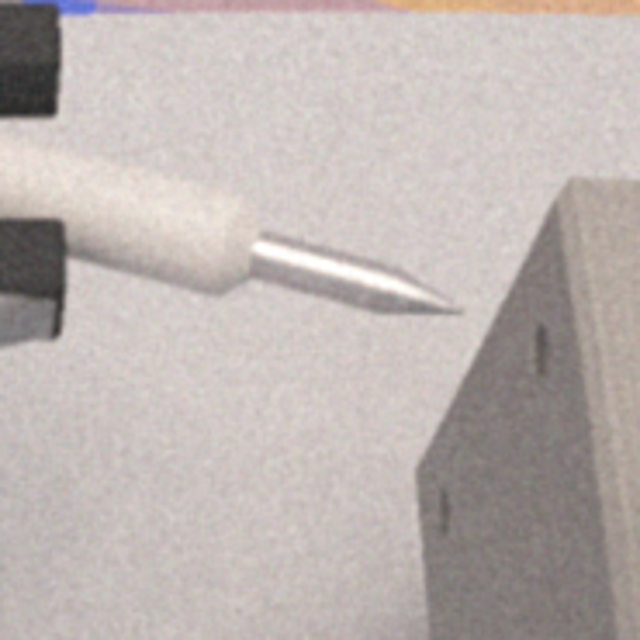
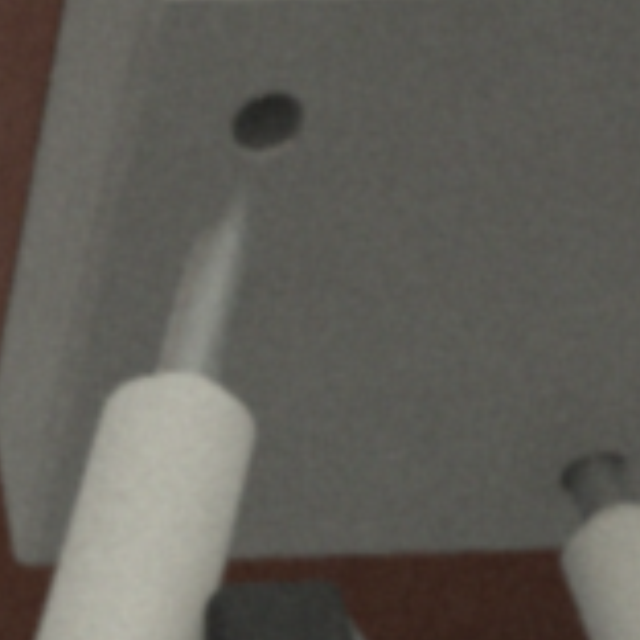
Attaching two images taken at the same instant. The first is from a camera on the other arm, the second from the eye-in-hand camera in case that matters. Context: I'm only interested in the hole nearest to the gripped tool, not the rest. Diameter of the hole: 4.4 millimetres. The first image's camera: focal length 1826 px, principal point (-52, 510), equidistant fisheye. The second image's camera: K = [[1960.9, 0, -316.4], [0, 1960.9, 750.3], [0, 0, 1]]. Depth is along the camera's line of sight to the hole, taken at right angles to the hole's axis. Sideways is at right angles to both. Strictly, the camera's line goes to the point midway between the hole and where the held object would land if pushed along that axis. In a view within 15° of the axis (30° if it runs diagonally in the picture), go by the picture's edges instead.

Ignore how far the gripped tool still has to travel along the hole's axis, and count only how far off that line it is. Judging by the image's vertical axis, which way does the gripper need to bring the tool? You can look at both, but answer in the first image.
Down
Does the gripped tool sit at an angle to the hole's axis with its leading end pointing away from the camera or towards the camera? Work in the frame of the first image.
Towards
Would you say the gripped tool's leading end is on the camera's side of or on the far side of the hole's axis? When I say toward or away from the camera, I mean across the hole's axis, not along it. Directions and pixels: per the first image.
Far side
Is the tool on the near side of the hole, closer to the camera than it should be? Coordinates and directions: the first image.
No
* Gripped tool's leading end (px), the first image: (462, 311)
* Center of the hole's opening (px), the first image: (538, 350)
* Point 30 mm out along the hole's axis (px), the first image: (152, 344)
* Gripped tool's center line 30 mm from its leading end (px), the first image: (96, 211)
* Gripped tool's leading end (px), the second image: (242, 183)
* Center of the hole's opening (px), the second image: (268, 125)
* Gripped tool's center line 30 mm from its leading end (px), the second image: (134, 590)
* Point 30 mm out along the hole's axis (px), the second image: (383, 493)
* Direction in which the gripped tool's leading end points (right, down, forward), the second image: [0.31, -0.85, 0.43]
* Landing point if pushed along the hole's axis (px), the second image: (223, 119)
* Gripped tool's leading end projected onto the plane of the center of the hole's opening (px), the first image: (535, 313)
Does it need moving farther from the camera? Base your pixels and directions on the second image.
Yes.
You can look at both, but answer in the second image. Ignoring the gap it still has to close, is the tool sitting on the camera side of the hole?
Yes
